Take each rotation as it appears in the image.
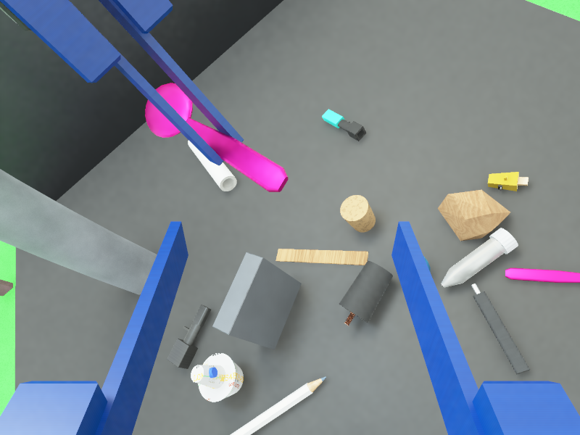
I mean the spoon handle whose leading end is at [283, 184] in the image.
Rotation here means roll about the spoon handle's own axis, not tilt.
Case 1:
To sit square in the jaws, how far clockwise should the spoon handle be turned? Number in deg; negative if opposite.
17
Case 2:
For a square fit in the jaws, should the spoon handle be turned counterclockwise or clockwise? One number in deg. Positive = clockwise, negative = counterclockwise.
17
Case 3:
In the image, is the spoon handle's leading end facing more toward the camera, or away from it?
toward
